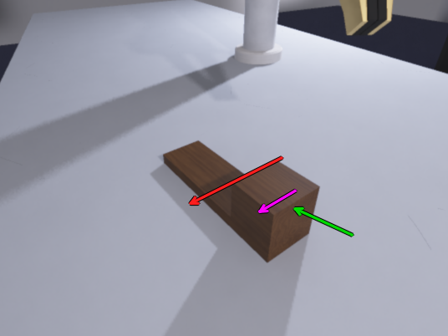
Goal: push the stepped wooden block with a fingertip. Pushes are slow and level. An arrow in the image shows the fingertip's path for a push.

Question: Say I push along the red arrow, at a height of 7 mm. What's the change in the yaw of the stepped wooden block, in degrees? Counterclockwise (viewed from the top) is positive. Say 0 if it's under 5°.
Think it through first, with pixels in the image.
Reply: The push goes from (281, 157) to (190, 203).
In the image, it goes mostly left.
The center of mass is at (244, 193). Projected to the push's height, it's at (243, 201).
The push's line passes above the center of mass.
Pushing left, above the center of mass, turns it counterclockwise.
Answer: 53
